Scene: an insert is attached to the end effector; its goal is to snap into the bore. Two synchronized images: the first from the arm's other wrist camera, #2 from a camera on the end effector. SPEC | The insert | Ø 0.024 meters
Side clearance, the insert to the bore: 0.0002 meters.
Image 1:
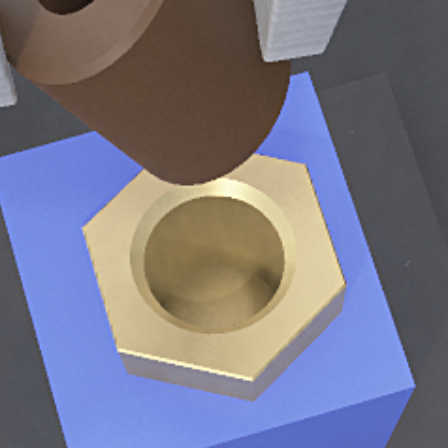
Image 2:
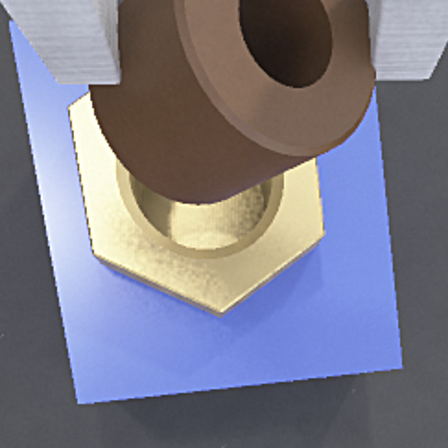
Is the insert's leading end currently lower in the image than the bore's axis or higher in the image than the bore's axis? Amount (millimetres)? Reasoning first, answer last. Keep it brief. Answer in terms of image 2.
Leading end at (183, 104), bore at (201, 172)
Gap along the axis ≈ 38.8 mm
Pushed straight in, it lands at (192, 179)
Its miss has a component of 7.6 px down in the image
Scale that way ≈ 6.22 px/mm
Offset = 7.6 / 6.22 = 1.2 mm
Final answer: Lower, 1.2 mm

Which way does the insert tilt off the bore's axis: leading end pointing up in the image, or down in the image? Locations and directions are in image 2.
Down

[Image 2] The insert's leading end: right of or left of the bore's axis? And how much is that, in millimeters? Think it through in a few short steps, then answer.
Leading end at (183, 104), bore at (201, 172)
Gap along the axis ≈ 38.8 mm
Pushed straight in, it lands at (192, 179)
Its miss has a component of 9.0 px left
Scale that way ≈ 5.97 px/mm
Offset = 9.0 / 5.97 = 1.5 mm
Final answer: Left, 1.5 mm

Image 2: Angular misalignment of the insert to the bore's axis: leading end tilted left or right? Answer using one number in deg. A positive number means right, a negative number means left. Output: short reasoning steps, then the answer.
Leading end at (183, 104)
20 mm back along its center line: (262, 46)
If it were straight, that would be at (175, 39)
The difference has a component of 86.7 px right
At about 9.73 px/mm, that's 86.7 / 9.73 = 8.9 mm
Its upper end leans asin(8.9 / 20) = 26° that way, so its leading end points left
Final answer: -26
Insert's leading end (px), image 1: (203, 88)
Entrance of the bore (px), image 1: (213, 255)
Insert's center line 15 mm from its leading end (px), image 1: (134, 18)
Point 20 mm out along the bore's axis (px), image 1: (204, 186)
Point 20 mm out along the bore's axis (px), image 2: (198, 138)
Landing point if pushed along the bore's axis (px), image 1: (220, 246)

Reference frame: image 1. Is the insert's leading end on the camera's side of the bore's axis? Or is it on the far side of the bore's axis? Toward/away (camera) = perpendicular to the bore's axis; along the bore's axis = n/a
Far side

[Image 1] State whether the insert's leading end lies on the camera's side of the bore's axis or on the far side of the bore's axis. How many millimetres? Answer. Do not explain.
Far side, 1.3 mm

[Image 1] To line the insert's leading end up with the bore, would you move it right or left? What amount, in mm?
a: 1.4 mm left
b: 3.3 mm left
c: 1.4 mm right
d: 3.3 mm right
a
